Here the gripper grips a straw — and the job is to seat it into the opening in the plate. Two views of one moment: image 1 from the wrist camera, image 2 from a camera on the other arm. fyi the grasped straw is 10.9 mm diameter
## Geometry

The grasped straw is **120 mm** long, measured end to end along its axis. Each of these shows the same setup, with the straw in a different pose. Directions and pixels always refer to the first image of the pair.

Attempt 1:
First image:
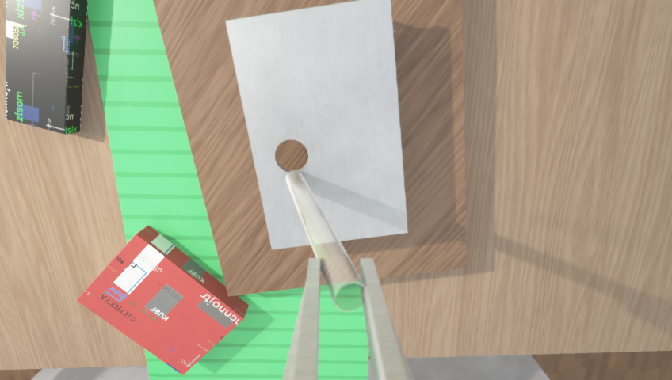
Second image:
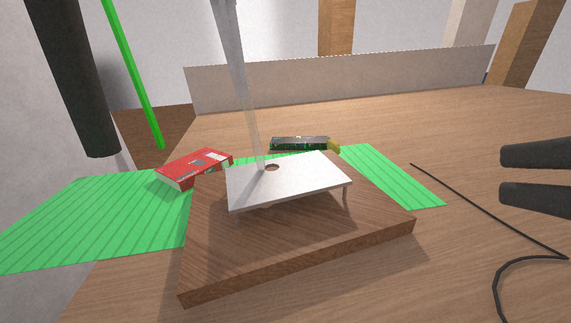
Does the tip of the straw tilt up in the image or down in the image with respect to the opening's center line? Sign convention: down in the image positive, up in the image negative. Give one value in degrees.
-3
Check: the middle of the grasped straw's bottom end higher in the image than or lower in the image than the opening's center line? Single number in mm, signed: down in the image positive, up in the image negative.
13.6
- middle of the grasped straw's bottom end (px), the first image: (294, 178)
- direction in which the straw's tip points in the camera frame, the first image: [-0.23, -0.33, 0.91]

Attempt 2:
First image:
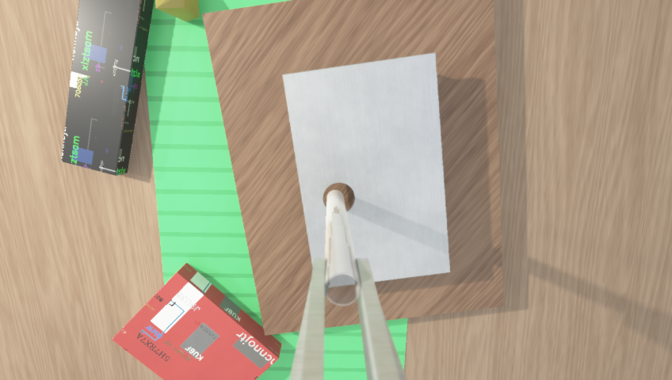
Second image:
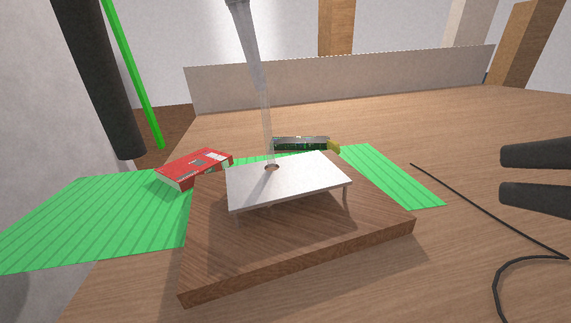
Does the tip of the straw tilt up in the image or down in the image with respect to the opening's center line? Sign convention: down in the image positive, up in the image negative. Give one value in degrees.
0
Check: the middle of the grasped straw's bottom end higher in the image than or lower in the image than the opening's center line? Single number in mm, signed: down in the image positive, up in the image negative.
-0.3
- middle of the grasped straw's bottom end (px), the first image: (335, 198)
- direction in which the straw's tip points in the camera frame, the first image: [0.00, -0.21, 0.98]

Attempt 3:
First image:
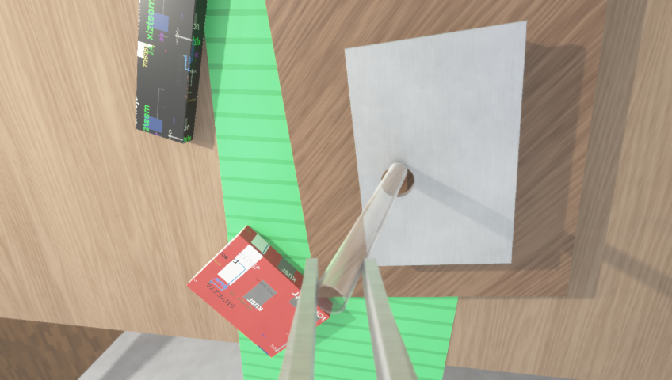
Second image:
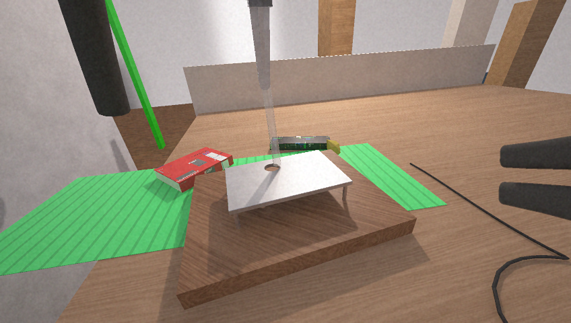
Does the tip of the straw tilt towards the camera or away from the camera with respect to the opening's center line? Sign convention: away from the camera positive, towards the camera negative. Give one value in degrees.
0
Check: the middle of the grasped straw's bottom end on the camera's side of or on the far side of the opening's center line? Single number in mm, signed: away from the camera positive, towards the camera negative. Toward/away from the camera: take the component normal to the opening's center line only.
-7.7
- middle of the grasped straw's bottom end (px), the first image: (398, 171)
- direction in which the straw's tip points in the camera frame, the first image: [0.36, -0.38, 0.86]

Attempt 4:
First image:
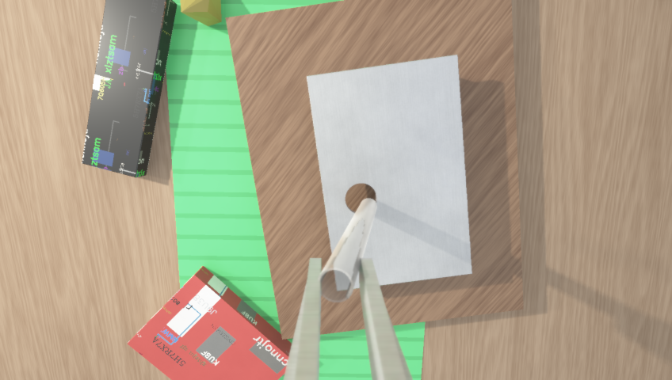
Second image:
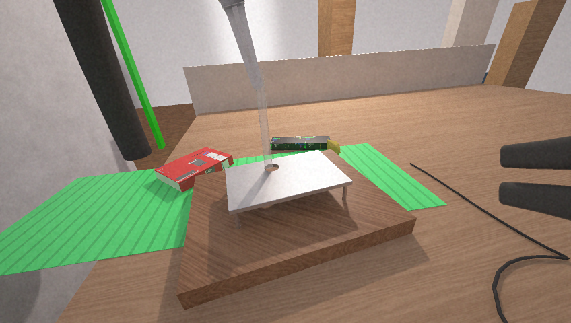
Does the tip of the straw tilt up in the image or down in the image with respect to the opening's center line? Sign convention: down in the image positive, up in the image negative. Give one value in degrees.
1
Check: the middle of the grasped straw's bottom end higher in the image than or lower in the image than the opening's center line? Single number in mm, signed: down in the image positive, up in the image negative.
4.4
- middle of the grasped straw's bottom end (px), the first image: (368, 206)
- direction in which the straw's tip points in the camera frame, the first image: [0.20, -0.15, 0.97]

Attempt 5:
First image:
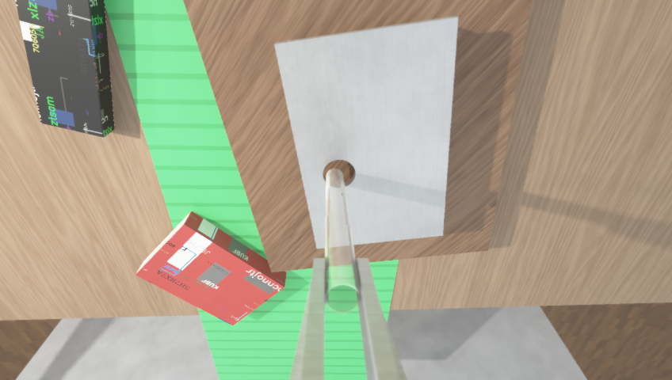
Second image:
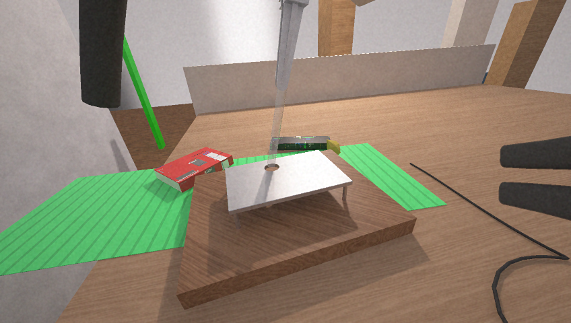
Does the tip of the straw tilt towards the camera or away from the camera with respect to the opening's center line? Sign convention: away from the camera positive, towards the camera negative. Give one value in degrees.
13
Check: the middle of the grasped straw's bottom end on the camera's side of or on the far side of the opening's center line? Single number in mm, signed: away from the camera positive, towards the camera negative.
0.7
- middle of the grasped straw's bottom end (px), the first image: (334, 176)
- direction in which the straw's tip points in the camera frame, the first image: [0.00, -0.35, 0.94]

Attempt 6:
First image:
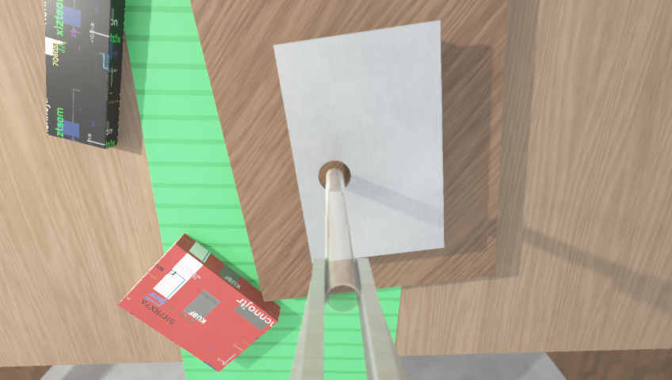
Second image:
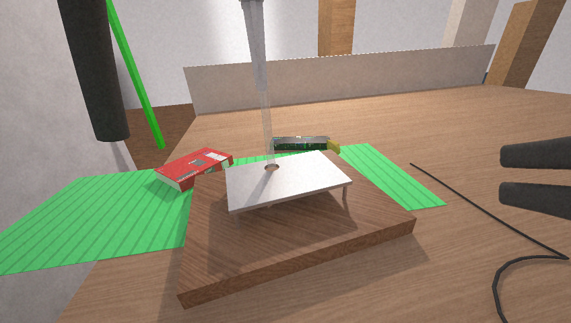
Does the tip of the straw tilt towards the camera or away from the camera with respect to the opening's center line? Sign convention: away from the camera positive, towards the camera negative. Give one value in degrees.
0
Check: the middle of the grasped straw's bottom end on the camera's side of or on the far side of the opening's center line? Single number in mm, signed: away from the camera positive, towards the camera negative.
0.0
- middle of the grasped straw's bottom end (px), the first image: (334, 176)
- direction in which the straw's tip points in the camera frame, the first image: [0.00, -0.35, 0.94]
